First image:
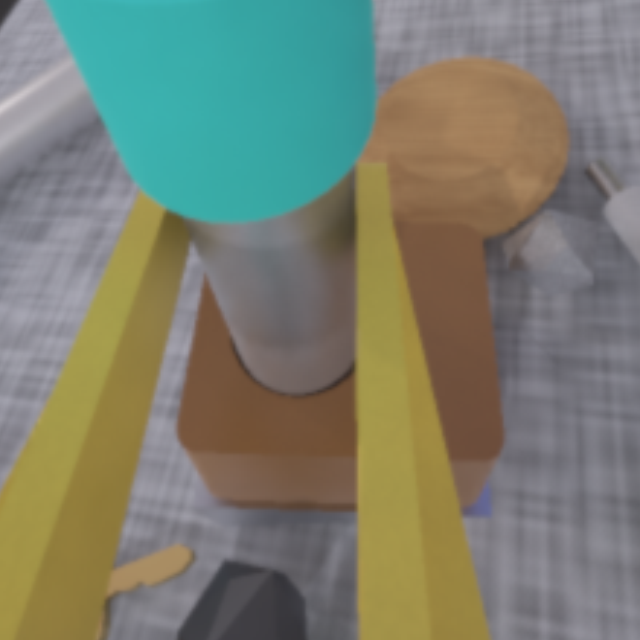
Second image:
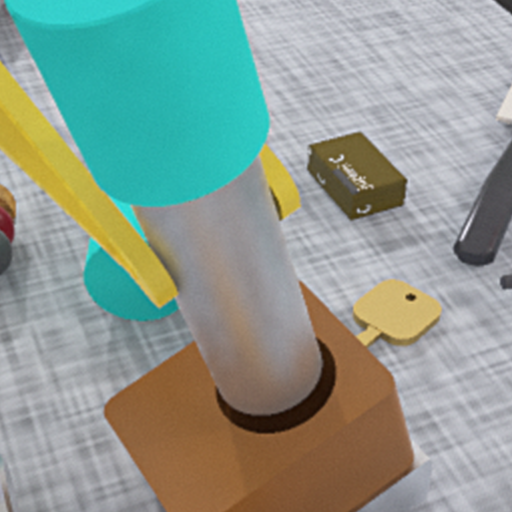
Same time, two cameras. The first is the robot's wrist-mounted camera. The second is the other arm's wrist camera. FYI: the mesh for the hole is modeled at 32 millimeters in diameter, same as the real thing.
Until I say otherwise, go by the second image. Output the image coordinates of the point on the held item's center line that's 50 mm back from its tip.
(217, 237)

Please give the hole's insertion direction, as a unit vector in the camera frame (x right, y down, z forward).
[0.25, 0.54, 0.81]

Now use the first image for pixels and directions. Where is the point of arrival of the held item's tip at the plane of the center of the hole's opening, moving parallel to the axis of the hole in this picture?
(301, 327)

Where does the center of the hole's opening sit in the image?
(302, 316)

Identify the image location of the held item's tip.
(301, 325)

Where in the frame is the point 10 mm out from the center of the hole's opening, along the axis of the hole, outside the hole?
(299, 296)

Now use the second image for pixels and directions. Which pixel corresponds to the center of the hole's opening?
(275, 379)

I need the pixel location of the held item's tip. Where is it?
(269, 372)

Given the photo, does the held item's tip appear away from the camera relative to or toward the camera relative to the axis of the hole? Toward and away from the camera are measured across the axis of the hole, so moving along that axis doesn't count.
away

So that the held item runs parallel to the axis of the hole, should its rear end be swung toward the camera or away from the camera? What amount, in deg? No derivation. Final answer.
toward, 1°

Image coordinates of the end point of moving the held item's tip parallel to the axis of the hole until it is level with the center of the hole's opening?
(270, 374)

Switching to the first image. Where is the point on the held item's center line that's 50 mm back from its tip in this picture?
(272, 205)

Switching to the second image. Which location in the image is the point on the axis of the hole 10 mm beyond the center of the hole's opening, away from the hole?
(265, 357)

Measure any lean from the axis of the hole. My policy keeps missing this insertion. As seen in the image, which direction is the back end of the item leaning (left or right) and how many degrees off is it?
Right, 2 degrees

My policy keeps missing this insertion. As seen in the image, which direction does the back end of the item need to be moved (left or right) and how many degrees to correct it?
Left, 2 degrees
